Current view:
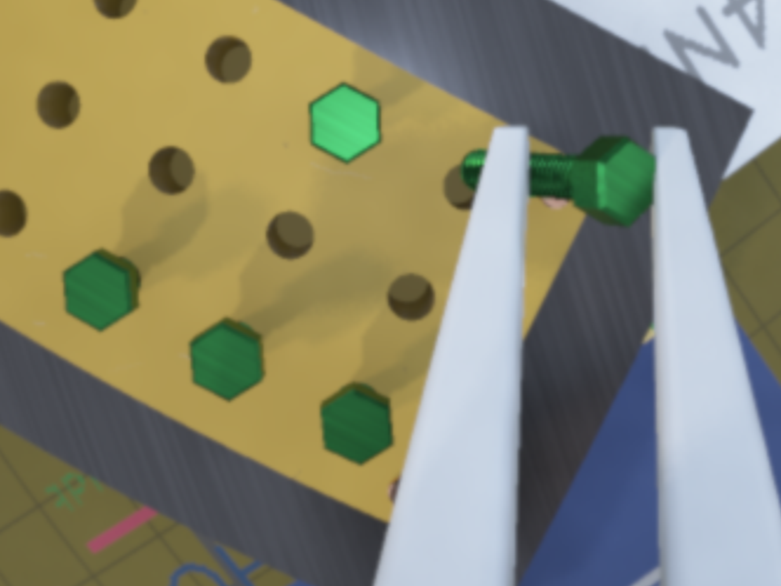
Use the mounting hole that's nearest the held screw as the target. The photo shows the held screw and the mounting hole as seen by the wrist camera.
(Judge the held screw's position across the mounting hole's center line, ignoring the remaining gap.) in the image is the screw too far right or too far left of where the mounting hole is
too far right
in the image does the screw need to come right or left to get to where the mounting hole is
left
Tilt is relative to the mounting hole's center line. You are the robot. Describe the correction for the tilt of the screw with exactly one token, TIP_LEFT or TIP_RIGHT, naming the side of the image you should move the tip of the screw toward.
TIP_RIGHT
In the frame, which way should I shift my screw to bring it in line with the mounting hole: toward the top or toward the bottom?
bottom
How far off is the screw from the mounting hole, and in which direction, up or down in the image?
2.5 mm up
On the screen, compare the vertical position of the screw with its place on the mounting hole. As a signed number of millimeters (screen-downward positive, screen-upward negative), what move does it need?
+2.5 mm
